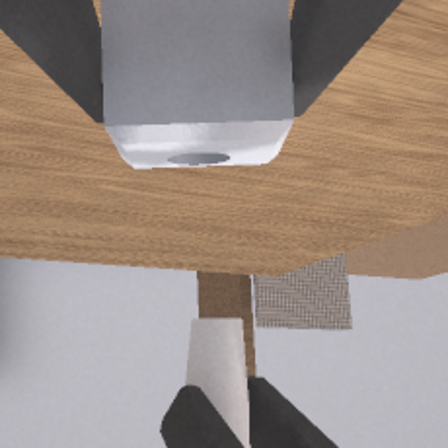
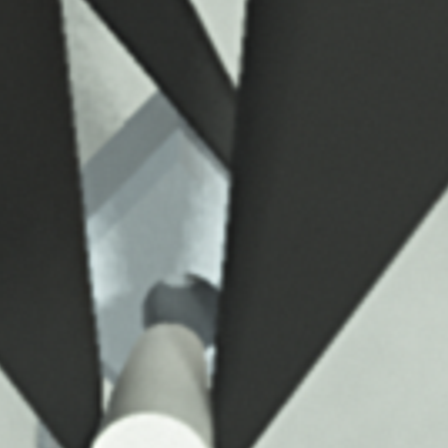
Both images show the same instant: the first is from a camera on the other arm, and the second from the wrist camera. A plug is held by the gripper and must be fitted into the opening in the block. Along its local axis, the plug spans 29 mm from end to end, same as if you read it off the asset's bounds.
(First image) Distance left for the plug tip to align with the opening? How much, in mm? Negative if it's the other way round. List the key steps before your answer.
Tip at (216, 318), opening at (199, 159)
Gap along the axis ≈ 29.3 mm
Pushed straight in, it lands at (210, 152)
Its miss has a component of 11.6 px right
Scale that way ≈ 5.55 px/mm
Offset = 11.6 / 5.55 = 2.1 mm
=> 2.1

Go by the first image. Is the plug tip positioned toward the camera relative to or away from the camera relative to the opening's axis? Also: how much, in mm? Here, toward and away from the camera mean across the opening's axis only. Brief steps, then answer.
The first image: tip at (216, 318), opening at (199, 159)
The second image: tip at (168, 360), opening at (184, 315)
Let g be the gap along the axis, d the offset away from the first image's camera, and s the offset to the right in the first image
s ≈ 2.1 mm
In the first image it looks 27.6 mm out along the axis: 0.98 g + 0.19 d = 27.6
In the second image it looks -2.1 mm across the axis (right is positive): 0.65 d + 0.76 s = -2.1
Solving: g = 29.3 mm, d = -5.7 mm
=> 5.7 mm toward
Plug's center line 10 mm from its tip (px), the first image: (216, 377)
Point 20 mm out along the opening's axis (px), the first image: (203, 267)
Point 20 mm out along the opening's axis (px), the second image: (187, 374)
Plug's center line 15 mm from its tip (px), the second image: (159, 414)
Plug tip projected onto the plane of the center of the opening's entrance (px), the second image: (166, 274)

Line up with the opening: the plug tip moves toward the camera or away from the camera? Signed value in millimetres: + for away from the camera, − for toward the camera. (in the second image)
5.6
